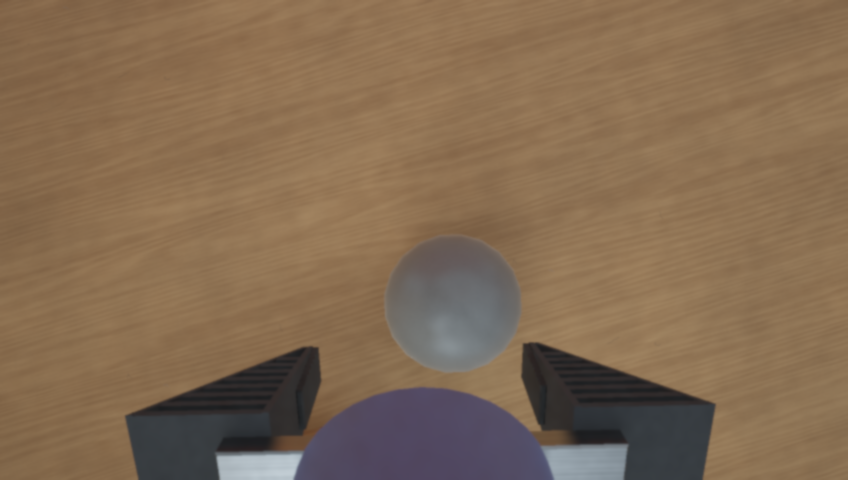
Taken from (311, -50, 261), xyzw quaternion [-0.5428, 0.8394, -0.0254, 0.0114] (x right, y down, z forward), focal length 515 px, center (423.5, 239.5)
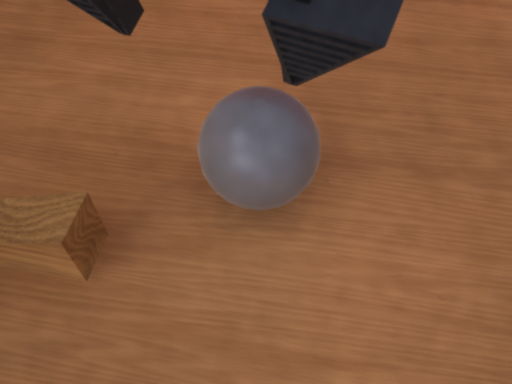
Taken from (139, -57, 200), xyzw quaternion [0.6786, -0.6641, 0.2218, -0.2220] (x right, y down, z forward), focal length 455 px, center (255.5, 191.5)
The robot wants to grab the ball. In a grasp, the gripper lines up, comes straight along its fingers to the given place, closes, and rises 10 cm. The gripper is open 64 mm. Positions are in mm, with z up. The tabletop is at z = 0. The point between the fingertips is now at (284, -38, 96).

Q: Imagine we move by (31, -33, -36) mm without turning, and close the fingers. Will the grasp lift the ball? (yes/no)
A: no

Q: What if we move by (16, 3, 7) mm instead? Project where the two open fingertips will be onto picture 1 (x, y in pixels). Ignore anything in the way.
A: (286, 324) and (496, 320)

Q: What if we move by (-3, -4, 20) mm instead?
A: (325, 380) and (553, 375)

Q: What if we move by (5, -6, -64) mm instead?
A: (355, 321) and (500, 318)

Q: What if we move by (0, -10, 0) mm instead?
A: (348, 351) and (548, 347)

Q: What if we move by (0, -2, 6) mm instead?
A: (322, 364) and (531, 360)

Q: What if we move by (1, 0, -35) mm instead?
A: (336, 343) and (502, 340)

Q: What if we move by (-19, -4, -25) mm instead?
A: (364, 395) and (539, 392)
